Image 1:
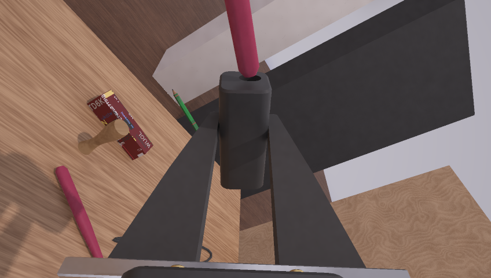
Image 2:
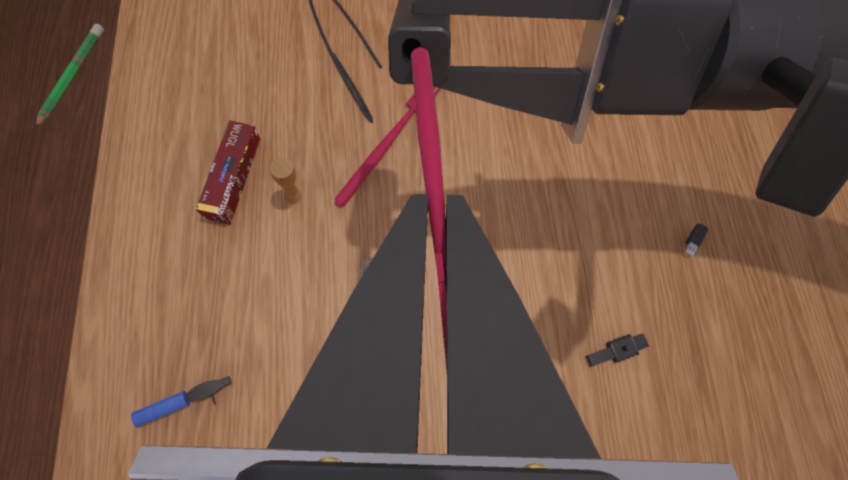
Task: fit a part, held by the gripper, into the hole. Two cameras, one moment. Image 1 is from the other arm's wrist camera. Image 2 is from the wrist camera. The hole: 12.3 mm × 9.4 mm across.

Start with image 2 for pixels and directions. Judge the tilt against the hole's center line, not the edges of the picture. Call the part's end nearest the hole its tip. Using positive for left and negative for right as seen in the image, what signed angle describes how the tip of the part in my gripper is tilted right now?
7.0°
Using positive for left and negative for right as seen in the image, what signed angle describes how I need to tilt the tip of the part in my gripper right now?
-7.0°
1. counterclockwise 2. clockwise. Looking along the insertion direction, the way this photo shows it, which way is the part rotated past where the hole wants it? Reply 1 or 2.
1
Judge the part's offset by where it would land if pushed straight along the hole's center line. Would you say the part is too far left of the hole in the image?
No
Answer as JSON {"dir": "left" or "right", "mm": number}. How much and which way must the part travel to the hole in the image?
{"dir": "left", "mm": 4.1}
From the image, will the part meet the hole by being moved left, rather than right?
Yes
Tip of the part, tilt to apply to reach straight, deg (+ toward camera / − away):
-11.1°
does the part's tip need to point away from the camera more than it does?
yes
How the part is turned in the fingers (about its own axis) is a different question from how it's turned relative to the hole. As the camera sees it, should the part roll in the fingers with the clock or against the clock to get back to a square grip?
with the clock
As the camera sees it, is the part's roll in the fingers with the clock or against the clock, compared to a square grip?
against the clock
